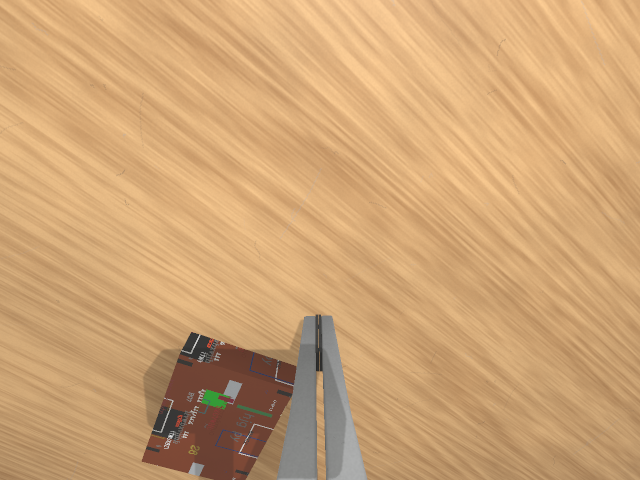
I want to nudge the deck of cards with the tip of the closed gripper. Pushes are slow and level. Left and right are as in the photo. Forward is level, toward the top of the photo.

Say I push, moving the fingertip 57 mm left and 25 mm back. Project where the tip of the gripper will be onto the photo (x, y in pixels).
(209, 363)

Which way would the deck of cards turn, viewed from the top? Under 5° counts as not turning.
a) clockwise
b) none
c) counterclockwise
c

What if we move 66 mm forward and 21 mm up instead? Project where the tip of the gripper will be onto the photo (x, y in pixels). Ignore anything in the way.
(318, 209)

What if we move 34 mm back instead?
(318, 375)
